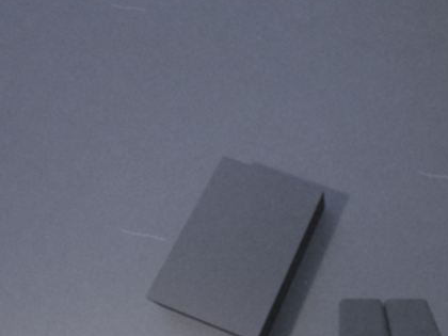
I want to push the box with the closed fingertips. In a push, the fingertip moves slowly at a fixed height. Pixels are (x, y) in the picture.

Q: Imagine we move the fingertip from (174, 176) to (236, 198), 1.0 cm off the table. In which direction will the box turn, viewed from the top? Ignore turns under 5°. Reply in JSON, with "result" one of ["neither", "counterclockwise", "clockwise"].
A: {"result": "clockwise"}
